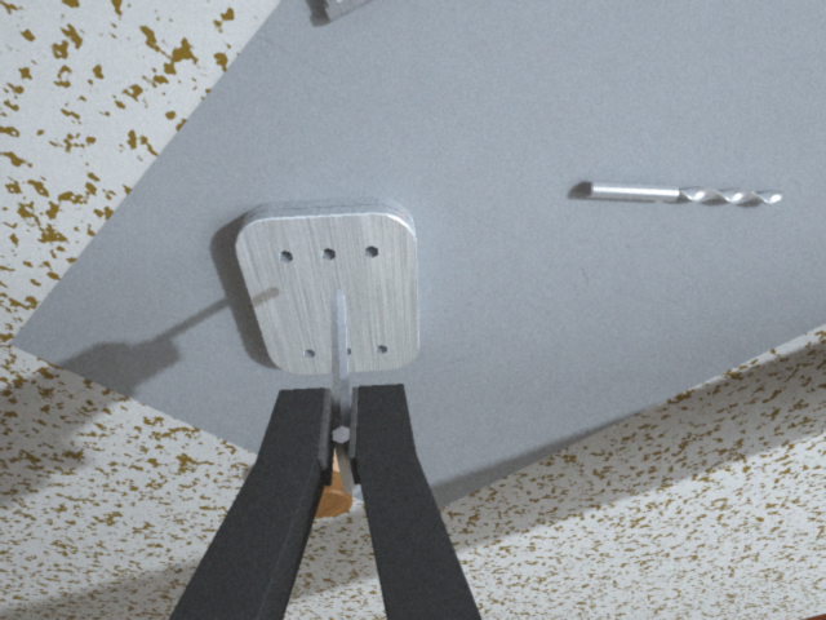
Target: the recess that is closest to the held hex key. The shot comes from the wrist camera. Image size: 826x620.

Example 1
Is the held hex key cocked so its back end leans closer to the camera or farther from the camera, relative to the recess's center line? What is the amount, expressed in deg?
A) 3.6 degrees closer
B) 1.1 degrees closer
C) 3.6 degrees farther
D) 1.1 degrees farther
A
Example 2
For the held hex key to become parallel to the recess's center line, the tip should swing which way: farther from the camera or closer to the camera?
Closer
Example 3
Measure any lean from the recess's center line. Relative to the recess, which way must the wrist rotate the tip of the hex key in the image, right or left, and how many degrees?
Right, 4.1 degrees
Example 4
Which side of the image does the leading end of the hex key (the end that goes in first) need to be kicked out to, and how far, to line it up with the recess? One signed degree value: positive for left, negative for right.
-4.1°
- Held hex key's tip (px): (337, 294)
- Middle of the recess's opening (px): (328, 254)
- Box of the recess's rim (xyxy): [321, 248, 335, 260]
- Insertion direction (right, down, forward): [-0.06, -0.67, 0.74]
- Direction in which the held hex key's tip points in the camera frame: [-0.14, -0.63, 0.76]
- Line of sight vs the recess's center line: 36.3 degrees
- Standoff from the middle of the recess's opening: 19.5 mm
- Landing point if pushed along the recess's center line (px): (340, 254)
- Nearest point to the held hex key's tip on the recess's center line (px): (324, 294)
